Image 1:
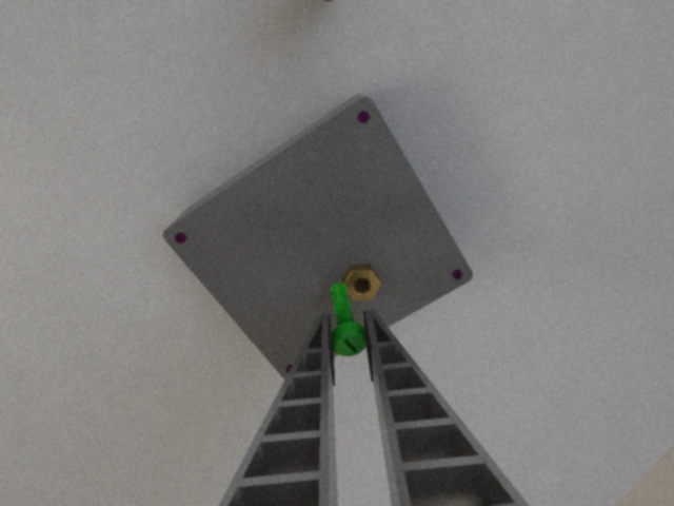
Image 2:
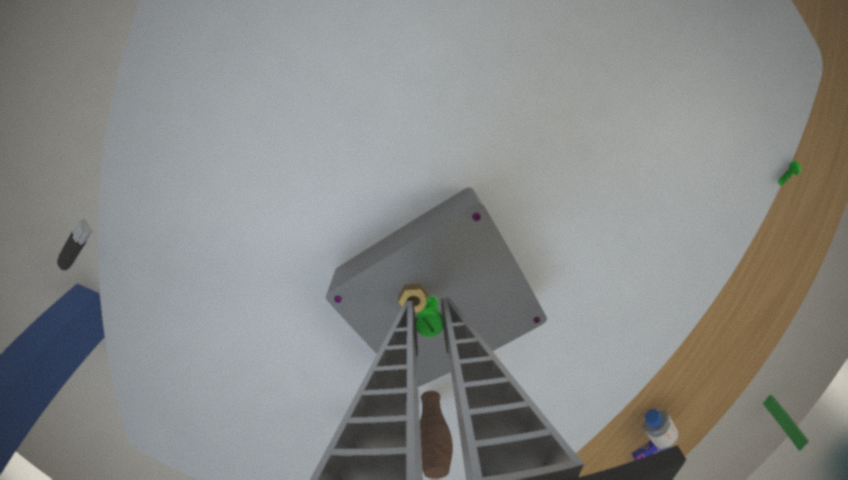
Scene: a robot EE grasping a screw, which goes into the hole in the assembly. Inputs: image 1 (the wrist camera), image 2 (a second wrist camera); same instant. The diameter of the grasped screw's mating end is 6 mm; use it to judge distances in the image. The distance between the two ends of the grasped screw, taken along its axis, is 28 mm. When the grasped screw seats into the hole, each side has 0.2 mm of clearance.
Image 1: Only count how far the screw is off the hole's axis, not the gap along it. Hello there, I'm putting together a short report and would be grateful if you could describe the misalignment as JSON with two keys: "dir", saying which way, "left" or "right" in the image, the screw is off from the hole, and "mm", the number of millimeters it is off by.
{"dir": "left", "mm": 8.9}

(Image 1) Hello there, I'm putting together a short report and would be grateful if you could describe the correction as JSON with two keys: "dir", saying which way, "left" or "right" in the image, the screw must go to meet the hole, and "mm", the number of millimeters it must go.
{"dir": "right", "mm": 8.9}

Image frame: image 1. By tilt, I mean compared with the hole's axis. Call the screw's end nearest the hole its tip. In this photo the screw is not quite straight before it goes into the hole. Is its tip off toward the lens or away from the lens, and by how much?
Toward the lens, 14°

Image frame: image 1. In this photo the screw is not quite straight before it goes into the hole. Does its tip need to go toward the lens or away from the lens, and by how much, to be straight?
Away from the lens, 14°

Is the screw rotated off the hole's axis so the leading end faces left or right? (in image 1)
left
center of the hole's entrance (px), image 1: [361, 286]
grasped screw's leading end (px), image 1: [338, 288]
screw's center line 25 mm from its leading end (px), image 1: [348, 338]
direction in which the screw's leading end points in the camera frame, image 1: [-0.15, -0.58, 0.80]
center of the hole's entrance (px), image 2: [413, 301]
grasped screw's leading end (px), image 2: [432, 301]
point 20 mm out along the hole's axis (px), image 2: [414, 327]
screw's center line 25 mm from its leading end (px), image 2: [429, 322]
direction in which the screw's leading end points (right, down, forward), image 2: [0.06, -0.19, 0.98]
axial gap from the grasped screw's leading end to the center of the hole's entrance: 0.9 mm
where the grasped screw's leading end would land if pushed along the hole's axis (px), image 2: [431, 300]
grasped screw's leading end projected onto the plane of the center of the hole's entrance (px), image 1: [338, 287]

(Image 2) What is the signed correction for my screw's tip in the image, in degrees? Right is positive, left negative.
-5°

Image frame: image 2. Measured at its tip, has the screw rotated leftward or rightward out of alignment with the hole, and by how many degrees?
Rightward, 5°

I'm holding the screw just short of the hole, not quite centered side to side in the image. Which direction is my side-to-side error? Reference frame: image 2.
Rightward.

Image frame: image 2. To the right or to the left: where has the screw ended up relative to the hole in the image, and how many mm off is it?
To the right, 8.9 mm
